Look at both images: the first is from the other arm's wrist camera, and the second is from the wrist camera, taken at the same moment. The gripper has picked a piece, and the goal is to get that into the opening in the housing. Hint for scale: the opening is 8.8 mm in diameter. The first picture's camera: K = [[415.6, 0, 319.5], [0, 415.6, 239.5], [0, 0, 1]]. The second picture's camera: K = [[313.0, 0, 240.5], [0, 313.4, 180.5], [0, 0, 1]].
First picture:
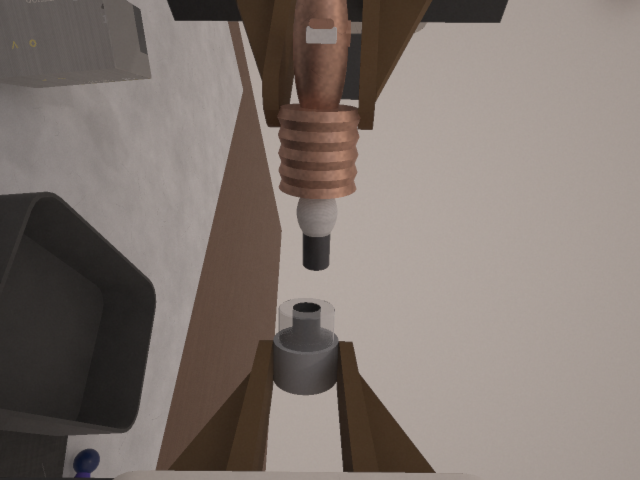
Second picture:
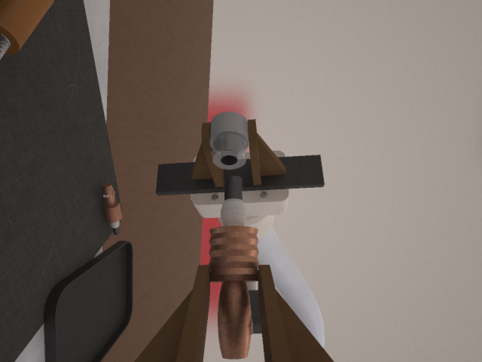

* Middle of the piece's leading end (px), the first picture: (315, 264)
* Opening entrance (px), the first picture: (306, 307)
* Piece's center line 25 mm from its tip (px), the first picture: (317, 187)
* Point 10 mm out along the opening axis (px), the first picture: (307, 276)
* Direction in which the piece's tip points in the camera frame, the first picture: [-0.02, 0.91, 0.40]
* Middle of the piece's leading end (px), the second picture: (233, 178)
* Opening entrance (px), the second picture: (229, 160)
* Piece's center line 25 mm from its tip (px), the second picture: (233, 230)
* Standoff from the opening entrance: 13 mm
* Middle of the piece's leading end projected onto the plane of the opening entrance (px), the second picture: (233, 156)
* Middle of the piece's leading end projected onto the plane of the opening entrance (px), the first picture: (314, 304)
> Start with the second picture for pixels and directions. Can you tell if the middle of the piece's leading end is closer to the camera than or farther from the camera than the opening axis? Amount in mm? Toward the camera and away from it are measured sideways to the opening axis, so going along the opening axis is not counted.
3 mm closer
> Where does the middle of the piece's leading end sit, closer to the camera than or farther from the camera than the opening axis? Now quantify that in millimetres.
3 mm closer
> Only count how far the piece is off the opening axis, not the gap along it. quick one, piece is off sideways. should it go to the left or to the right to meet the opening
to the left
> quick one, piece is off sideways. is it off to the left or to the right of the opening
to the right
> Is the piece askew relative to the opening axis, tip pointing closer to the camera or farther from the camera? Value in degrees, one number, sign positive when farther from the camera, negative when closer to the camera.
-12
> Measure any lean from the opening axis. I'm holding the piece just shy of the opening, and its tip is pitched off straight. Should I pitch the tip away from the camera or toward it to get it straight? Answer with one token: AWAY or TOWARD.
AWAY
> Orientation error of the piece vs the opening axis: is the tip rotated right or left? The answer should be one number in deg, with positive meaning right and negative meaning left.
-1
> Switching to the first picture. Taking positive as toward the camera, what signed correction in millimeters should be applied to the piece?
+3 mm
